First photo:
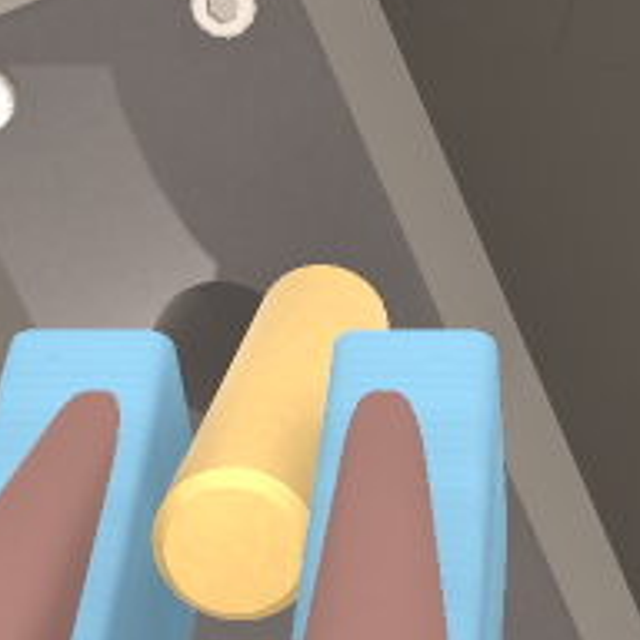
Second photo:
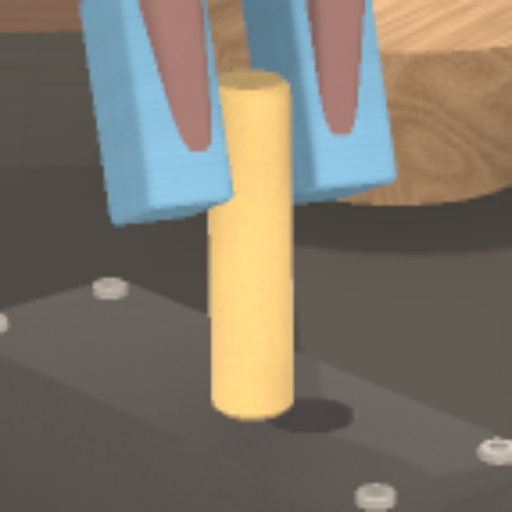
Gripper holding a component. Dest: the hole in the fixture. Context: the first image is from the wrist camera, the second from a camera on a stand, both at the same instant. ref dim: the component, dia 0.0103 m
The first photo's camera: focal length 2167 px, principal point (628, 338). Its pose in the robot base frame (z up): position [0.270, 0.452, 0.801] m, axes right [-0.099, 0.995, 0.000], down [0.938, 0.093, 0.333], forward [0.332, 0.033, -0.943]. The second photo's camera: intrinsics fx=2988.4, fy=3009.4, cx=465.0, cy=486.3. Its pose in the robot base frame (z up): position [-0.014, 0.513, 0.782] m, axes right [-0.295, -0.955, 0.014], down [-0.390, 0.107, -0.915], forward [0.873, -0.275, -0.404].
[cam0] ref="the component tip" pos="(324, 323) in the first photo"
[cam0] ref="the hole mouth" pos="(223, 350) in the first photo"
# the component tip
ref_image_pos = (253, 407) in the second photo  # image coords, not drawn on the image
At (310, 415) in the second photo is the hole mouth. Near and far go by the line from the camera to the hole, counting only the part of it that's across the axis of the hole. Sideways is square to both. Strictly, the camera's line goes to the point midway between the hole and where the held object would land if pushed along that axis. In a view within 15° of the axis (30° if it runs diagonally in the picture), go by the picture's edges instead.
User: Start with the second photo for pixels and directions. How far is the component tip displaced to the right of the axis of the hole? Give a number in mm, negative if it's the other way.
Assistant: -7.3
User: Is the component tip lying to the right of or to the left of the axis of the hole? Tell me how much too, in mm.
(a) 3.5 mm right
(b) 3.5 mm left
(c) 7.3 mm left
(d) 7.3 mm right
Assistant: c
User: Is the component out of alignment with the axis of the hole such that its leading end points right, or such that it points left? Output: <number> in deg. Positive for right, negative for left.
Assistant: 0
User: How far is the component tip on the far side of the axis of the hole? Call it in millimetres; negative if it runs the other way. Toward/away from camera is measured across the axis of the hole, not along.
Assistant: -6.5
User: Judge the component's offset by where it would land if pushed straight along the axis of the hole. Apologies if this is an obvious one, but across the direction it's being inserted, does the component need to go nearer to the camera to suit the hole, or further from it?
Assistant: further
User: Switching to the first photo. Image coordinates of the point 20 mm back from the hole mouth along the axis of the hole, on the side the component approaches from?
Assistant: (175, 443)
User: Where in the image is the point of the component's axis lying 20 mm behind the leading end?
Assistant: (287, 415)
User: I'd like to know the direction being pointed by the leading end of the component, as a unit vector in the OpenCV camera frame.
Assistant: [0.00, -0.33, 0.94]
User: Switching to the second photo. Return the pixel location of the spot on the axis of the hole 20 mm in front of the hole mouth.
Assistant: (308, 268)
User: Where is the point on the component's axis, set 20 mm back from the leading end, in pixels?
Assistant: (250, 257)
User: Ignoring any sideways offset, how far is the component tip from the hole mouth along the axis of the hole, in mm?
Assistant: 3.9 mm
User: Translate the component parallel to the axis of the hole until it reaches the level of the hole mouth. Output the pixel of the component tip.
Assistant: (253, 435)
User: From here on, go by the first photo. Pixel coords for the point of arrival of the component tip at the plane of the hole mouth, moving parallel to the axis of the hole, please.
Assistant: (331, 307)
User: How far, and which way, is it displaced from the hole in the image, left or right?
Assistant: 6.4 mm right
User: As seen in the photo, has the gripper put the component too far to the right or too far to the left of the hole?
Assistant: It has put it too far to the right.
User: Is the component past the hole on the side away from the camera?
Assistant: No
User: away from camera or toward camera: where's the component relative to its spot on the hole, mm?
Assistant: toward camera, 7.3 mm
